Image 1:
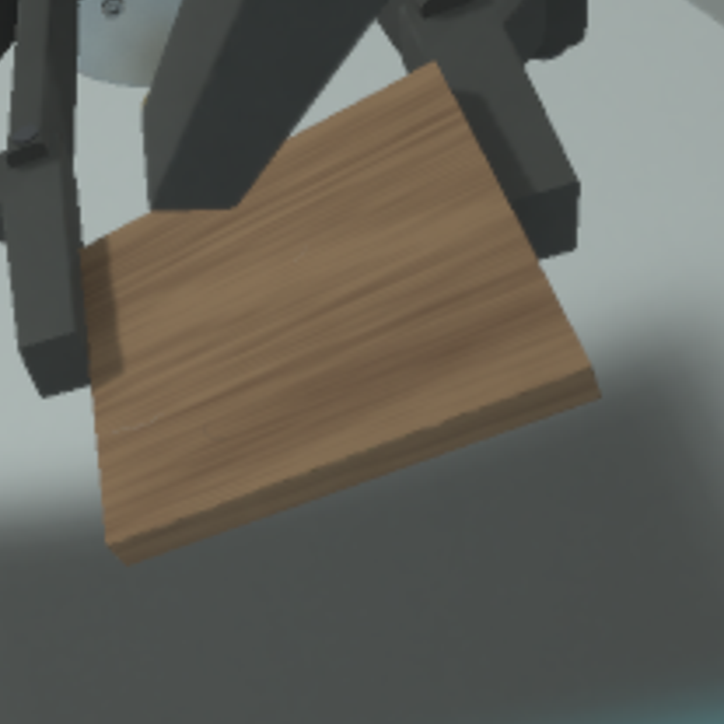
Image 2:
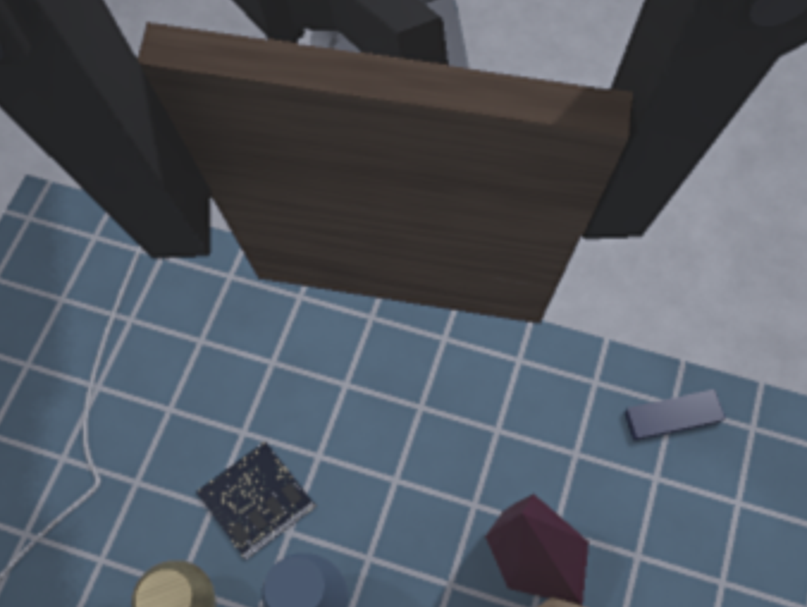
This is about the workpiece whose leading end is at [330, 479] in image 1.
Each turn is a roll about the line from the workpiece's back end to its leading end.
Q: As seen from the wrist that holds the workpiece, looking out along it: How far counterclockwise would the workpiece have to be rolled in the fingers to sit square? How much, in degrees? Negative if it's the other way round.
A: 12

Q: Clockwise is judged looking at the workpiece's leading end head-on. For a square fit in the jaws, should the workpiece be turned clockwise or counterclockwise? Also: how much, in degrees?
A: 12° clockwise

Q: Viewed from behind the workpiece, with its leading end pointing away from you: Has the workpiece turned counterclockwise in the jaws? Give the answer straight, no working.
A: no
